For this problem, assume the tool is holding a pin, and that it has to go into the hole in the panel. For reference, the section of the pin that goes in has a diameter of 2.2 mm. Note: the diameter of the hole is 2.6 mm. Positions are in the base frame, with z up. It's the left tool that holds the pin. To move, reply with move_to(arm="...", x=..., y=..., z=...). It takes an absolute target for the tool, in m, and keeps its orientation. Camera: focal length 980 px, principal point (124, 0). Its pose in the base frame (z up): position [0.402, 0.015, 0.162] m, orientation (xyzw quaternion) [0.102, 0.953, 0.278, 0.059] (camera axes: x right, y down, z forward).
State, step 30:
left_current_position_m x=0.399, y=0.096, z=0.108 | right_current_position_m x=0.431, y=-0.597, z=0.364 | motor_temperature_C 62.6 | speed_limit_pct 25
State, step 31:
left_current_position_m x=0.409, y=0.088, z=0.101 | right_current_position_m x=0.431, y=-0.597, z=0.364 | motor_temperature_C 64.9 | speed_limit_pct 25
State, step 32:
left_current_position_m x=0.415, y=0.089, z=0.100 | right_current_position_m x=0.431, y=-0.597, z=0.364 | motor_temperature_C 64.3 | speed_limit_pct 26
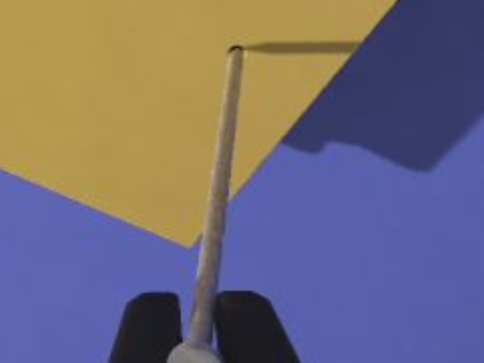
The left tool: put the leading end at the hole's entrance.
move_to(arm="left", x=0.415, y=0.090, z=0.100)

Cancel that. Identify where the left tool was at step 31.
x=0.409, y=0.088, z=0.101
